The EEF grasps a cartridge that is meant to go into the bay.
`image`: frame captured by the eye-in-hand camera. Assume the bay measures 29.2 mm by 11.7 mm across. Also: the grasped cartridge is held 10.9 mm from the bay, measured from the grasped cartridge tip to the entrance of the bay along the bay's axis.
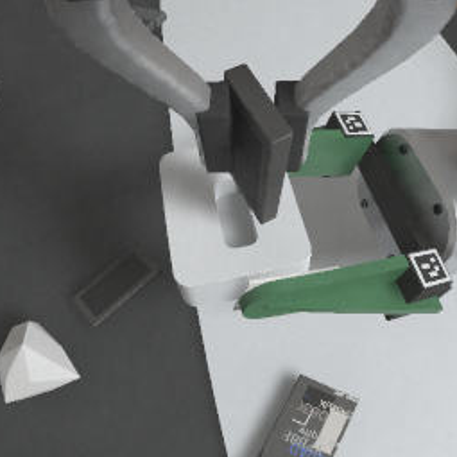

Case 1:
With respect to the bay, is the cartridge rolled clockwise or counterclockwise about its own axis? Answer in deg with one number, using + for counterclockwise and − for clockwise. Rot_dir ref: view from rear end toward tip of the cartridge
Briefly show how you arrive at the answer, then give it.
Across its tip, its midline runs from (243, 196) to (259, 188)
Matched to the bay, that would run from (242, 194) to (260, 190)
So it's rolled about 17° counterclockwise
Answer: 17

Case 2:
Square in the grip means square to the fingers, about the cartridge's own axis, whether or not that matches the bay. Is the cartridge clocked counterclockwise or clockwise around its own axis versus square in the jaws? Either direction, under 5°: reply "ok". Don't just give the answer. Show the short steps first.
Across its tip, its midline runs from (243, 196) to (259, 188)
Square in the fingers, that would run from (242, 192) to (261, 192)
So it's rolled about 28° counterclockwise
Answer: Counterclockwise

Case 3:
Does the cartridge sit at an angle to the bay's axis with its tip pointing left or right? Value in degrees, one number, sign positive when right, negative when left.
-2

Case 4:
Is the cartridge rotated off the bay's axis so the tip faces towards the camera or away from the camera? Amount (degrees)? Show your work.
Tip at (251, 192)
50 mm back along its center line: (256, 107)
If it were straight, that would be at (245, 79)
The difference has a component of 25.2 px towards the camera
At about 2.72 px/mm, that's 25.2 / 2.72 = 9.3 mm
Its rear end leans asin(9.3 / 50) = 11° that way, so its tip points away from the camera
Answer: 11° away

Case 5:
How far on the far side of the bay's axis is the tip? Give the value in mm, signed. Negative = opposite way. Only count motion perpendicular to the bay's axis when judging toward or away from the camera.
0.2

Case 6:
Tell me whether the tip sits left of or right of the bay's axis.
Right

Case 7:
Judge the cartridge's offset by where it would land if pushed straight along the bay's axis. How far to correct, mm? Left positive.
6.5 mm
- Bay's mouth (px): (234, 211)
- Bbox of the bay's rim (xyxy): [213, 178, 257, 248]
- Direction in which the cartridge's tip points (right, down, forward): [-0.10, 0.46, 0.88]
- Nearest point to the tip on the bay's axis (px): (232, 194)
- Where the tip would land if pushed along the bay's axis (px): (252, 209)
